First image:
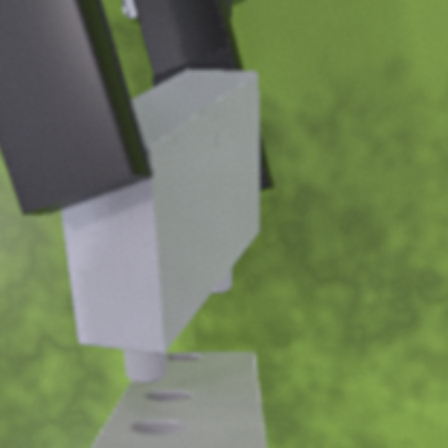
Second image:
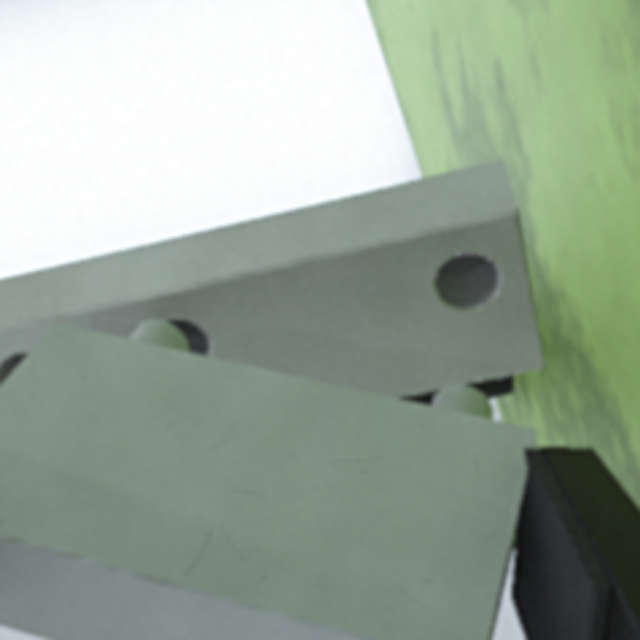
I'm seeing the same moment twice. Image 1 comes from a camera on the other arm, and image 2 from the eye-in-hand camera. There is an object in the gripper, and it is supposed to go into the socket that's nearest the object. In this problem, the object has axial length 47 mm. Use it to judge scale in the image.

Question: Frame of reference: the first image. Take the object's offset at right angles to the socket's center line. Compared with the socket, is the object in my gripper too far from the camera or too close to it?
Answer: It's too close to the camera.

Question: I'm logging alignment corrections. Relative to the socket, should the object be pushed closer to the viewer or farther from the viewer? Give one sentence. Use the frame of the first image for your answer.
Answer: It should be pushed farther from the viewer.

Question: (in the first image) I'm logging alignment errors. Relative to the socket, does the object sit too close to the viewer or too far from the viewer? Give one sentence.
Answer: It sits too close to the viewer.

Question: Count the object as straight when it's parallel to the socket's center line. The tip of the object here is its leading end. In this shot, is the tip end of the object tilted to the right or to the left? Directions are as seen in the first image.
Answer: It's tilted to the right.

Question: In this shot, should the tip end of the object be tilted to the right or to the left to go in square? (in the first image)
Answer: It should be tilted to the left.

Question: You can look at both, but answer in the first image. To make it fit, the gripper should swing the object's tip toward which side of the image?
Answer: Left

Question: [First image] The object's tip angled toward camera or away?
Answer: away

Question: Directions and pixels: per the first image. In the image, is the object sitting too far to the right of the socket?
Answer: Yes

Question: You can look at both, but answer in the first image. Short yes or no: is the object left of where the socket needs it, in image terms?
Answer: No

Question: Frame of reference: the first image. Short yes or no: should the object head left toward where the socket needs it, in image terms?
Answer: Yes

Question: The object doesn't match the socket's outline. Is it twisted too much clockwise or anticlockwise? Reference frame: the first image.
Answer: clockwise

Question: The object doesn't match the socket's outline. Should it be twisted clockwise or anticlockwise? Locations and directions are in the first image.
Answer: anticlockwise
